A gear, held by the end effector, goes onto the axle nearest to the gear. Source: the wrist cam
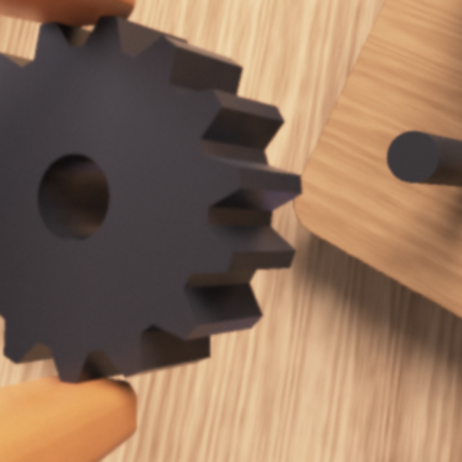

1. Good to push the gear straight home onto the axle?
No. Shift the gear 11.0 mm toward the top of the picture and 8.3 mm to the near side. Then slide it straight on.
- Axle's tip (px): [412, 156]
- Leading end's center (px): [146, 202]
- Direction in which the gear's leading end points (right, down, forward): [0.56, 0.05, 0.83]
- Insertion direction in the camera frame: [0.58, 0.03, 0.81]
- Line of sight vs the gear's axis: 31 degrees
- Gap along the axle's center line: 88.2 mm
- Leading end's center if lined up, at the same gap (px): [204, 127]
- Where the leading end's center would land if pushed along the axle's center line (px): [369, 205]
